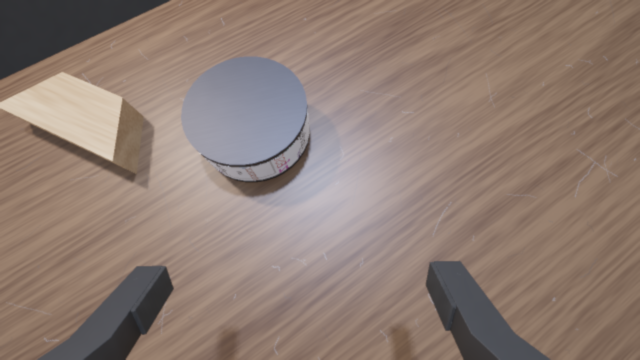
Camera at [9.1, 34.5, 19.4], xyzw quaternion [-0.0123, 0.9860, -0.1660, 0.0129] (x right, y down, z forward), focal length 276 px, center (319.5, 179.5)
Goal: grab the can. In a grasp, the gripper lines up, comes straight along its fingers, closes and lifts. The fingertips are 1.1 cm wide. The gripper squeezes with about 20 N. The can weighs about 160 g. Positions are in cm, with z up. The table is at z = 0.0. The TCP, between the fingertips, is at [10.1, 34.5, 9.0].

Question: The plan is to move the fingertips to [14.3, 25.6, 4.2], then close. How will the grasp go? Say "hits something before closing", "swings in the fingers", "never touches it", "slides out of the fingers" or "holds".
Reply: never touches it
